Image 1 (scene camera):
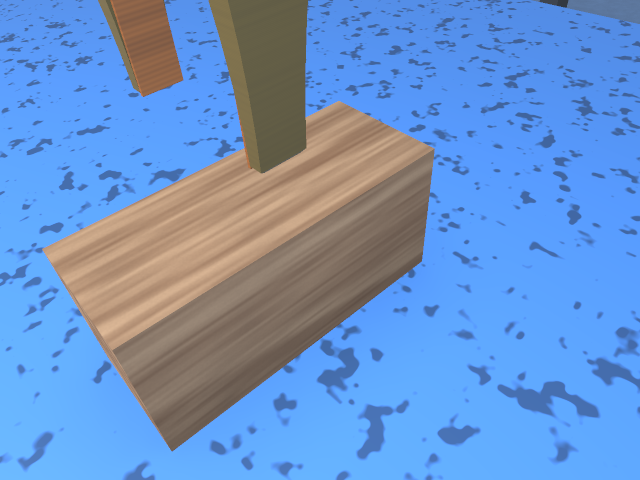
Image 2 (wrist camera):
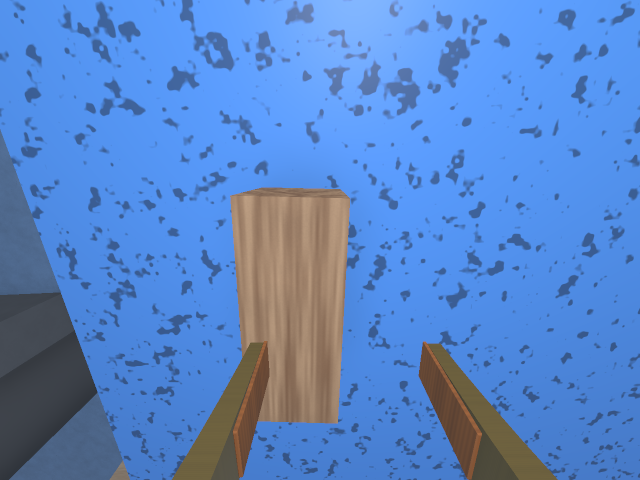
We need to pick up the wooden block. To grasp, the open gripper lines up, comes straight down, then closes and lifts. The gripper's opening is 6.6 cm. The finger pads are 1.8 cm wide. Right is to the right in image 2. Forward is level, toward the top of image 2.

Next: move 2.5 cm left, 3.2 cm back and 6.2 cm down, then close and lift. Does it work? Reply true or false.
true

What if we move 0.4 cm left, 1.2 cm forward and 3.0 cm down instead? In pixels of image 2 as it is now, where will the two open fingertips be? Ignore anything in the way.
[271, 298] and [393, 299]

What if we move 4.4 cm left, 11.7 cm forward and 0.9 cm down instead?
[130, 57] and [320, 56]

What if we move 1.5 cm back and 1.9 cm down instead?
[277, 355] and [402, 356]

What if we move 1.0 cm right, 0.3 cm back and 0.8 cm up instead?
[288, 380] and [451, 381]

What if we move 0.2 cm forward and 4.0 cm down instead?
[282, 305] and [394, 305]

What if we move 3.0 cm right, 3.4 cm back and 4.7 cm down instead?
[332, 349] and [433, 350]

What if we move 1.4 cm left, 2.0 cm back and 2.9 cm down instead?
[256, 350] and [372, 350]

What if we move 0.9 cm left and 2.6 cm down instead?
[263, 322] and [385, 322]
